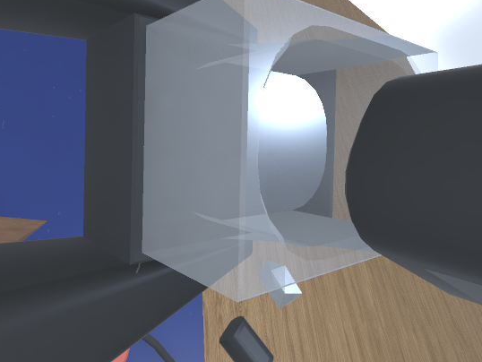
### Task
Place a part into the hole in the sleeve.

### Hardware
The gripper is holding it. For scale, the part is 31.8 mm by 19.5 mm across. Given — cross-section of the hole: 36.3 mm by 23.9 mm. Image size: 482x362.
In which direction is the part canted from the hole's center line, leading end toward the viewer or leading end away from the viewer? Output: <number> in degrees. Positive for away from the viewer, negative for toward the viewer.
8
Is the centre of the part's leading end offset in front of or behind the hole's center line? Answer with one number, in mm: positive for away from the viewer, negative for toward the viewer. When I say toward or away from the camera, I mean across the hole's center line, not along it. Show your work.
Leading end at x=429, y=193, hole at x=366, y=144
Gap along the axis ≈ 6.0 mm
Pushed straight in, it lands at x=379, y=187
Its miss has a component of 16.2 px away from the viewer
Scale that way ≈ 4.01 px/mm
Offset = 16.2 / 4.01 = 4.0 mm
So: 4.0
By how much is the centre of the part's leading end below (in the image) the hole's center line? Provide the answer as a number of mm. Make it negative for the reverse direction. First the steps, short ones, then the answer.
Leading end at x=429, y=193, hole at x=366, y=144
Gap along the axis ≈ 6.0 mm
Pushed straight in, it lands at x=379, y=187
Its miss has a component of 42.0 px toward the bottom of the picture
Scale that way ≈ 7.74 px/mm
Offset = 42.0 / 7.74 = 5.4 mm
So: 5.4
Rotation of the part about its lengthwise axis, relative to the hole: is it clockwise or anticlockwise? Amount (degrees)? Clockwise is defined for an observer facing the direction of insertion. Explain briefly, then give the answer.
Across its leading end, its midline runs from x=408, y=263 to x=448, y=128
Matched to the hole, that would run from x=427, y=266 to x=431, y=120
So it's rolled about 26° clockwise
So: 26° clockwise
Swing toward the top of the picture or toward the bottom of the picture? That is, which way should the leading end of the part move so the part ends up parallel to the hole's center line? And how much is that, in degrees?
0°
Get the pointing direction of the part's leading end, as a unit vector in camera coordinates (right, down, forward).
[-0.48, -0.02, 0.87]
